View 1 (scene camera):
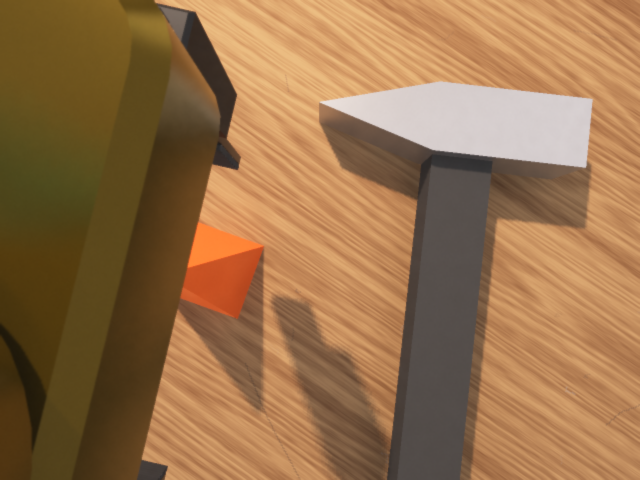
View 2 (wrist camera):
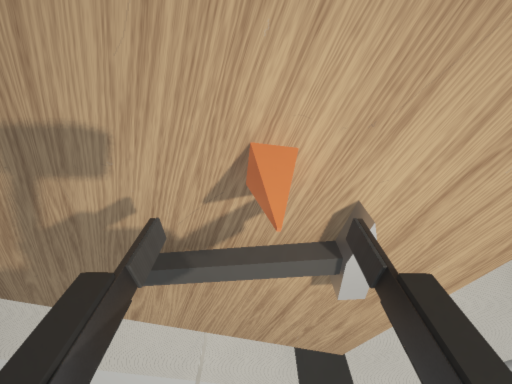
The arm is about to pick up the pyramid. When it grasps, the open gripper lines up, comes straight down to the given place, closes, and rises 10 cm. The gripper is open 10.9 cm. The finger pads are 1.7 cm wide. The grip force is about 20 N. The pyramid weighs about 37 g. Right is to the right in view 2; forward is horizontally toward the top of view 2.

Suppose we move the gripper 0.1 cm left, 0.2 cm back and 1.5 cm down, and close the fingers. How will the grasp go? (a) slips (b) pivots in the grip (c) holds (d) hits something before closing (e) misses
c

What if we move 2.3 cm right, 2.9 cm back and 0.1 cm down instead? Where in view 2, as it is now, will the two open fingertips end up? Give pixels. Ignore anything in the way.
(208, 258) and (370, 259)

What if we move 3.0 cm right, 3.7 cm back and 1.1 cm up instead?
(218, 281) and (386, 281)

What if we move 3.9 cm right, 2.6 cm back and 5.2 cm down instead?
(238, 208) and (362, 208)

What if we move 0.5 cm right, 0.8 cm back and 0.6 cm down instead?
(178, 230) and (350, 231)

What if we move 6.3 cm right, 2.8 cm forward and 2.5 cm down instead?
(269, 166) and (447, 166)

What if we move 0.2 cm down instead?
(164, 225) and (347, 226)

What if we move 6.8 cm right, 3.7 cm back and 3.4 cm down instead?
(272, 231) and (402, 231)

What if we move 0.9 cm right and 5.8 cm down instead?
(201, 178) and (332, 178)
